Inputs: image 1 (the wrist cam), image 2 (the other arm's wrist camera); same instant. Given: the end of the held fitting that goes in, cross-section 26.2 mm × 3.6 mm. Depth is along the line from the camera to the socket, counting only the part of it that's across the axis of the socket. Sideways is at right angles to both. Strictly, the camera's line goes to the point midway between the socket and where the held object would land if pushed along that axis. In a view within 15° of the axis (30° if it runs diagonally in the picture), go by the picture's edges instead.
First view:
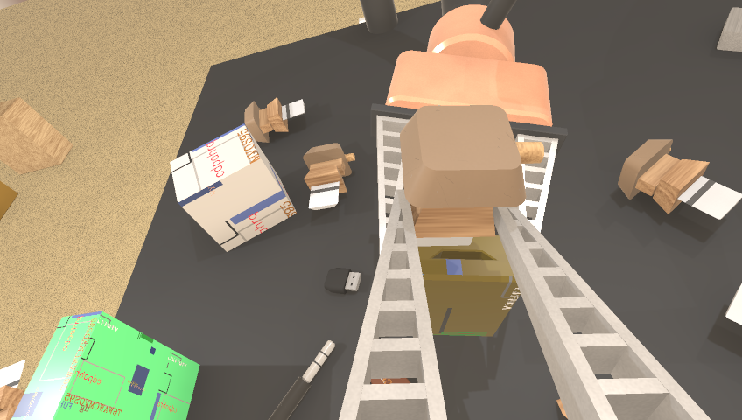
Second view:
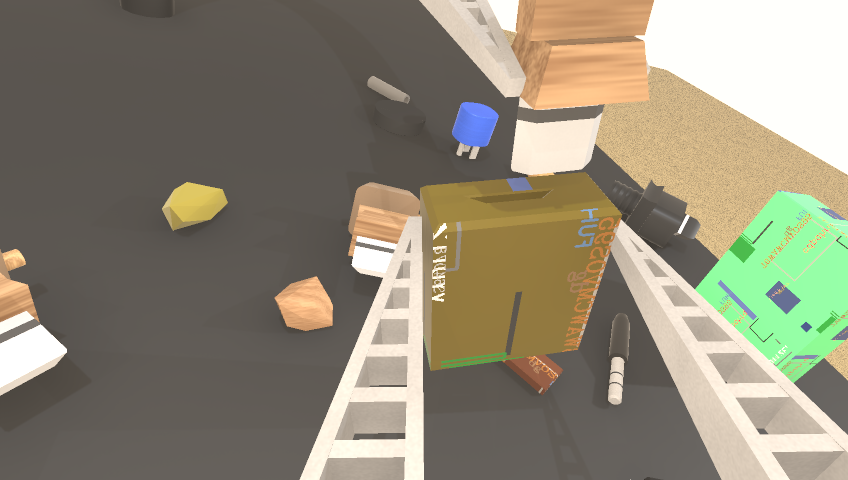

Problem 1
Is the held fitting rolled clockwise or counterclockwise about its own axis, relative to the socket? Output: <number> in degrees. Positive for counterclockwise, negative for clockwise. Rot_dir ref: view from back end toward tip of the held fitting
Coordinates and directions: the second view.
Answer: 3
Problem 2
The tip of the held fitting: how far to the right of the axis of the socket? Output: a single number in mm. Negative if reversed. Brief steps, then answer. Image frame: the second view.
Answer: Tip at (553, 169), socket at (512, 196)
Gap along the axis ≈ 8.6 mm
Pushed straight in, it lands at (548, 193)
Its miss has a component of 35.5 px right
Scale that way ≈ 3.28 px/mm
Offset = 35.5 / 3.28 = 10.8 mm
So: 10.8
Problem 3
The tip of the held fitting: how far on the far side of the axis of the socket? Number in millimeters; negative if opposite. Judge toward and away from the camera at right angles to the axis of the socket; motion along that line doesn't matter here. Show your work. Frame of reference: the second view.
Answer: The second view: tip at (553, 169), socket at (512, 196)
The first view: tip at (438, 242), socket at (462, 254)
Let g be the gap along the axis, d the offset away from the second view's camera, and s the offset to the right in the second view
s ≈ 10.8 mm
In the second view it looks 9.5 mm out along the axis: 0.84 g + 0.54 d - 0.02 s = 9.5
In the first view it looks 1.4 mm out along the axis: 0.55 g - 0.84 d + 0.04 s = 1.4
Solving: g = 8.7 mm, d = 4.5 mm
So: 4.5
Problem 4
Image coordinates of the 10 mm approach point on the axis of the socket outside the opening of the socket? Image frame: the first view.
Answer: (467, 242)
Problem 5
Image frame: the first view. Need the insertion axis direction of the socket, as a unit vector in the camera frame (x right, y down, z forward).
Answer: [-0.01, 0.62, 0.79]
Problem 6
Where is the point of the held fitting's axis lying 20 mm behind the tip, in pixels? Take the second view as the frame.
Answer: (565, 105)
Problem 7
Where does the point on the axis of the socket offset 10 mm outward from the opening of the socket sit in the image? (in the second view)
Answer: (516, 167)
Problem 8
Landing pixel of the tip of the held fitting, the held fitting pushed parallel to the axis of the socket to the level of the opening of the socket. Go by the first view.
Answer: (436, 253)
